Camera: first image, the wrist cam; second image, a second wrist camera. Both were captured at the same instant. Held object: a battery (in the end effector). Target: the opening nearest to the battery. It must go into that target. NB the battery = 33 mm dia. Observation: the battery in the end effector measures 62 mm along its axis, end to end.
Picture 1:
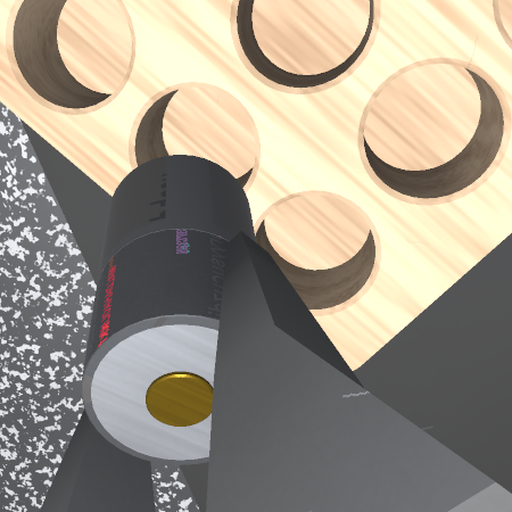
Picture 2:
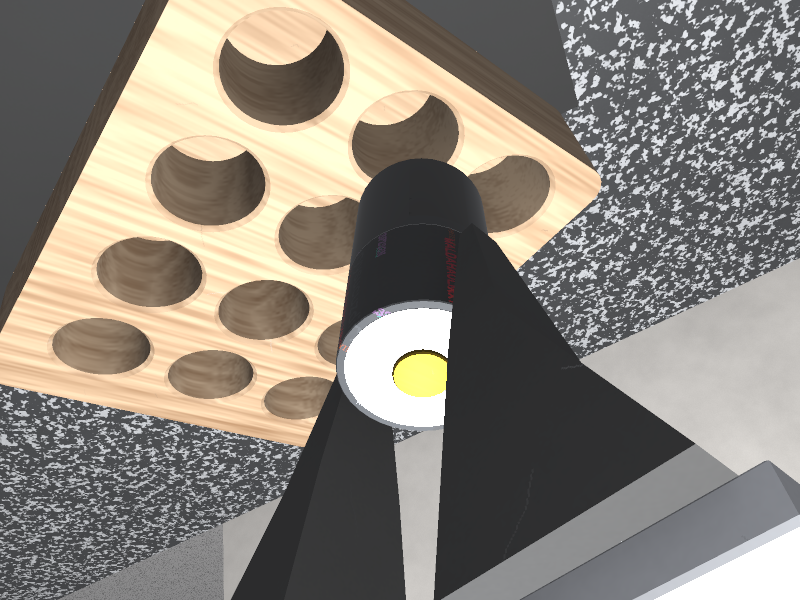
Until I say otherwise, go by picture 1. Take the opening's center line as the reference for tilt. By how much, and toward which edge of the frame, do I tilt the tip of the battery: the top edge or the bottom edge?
13° toward the bottom edge
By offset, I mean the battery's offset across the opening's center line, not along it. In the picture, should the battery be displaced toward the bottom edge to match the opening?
No
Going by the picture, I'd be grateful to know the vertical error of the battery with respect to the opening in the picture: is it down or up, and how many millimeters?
Down, 8 mm
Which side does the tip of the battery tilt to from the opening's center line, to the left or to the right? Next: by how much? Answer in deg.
11° left
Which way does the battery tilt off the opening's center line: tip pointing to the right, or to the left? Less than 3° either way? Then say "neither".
Left
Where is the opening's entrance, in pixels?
x=193, y=152
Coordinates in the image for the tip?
x=179, y=220
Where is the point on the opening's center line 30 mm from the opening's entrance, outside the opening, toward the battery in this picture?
x=171, y=174
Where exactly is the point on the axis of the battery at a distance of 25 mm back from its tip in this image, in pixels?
x=179, y=279
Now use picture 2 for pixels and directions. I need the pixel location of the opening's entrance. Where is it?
x=406, y=144
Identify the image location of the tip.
x=420, y=216
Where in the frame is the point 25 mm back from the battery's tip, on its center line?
x=421, y=267
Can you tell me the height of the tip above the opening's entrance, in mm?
43
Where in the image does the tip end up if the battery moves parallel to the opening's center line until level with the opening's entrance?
x=391, y=124
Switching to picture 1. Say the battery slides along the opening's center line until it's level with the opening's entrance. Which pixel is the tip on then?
x=209, y=180
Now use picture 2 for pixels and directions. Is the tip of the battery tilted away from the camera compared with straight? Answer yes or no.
yes
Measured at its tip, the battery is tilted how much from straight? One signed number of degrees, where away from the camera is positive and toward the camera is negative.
+15°
